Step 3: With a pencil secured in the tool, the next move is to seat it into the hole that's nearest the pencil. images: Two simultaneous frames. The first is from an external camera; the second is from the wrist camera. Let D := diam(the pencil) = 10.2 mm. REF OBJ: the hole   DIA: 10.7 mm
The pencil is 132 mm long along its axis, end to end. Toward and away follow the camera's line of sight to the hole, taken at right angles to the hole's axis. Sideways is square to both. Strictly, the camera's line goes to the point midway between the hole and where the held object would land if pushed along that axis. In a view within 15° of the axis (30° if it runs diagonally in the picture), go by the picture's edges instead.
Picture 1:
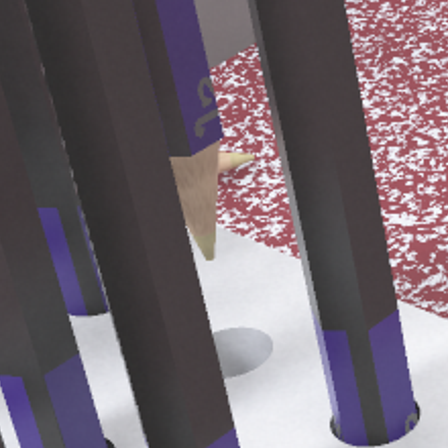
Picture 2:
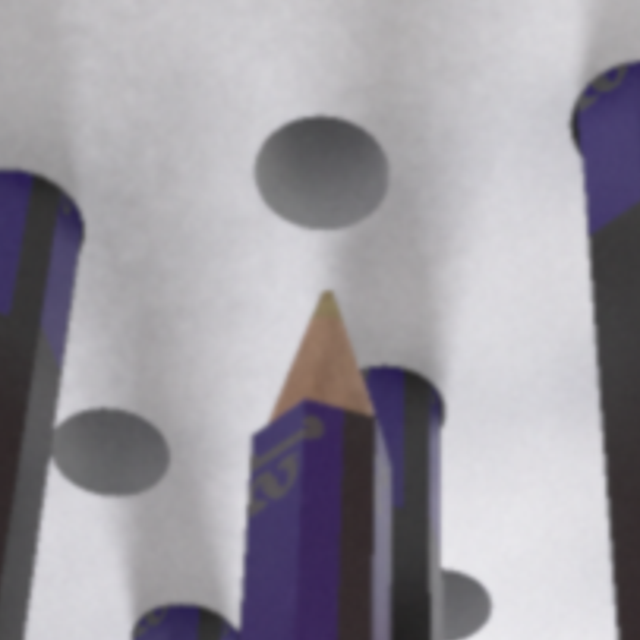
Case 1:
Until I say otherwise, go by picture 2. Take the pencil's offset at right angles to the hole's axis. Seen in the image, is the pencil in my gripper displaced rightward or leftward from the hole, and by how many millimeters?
Rightward, 0.8 mm
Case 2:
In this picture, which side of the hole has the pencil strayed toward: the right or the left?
It has strayed toward the right.
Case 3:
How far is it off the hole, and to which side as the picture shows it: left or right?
0.8 mm to the right
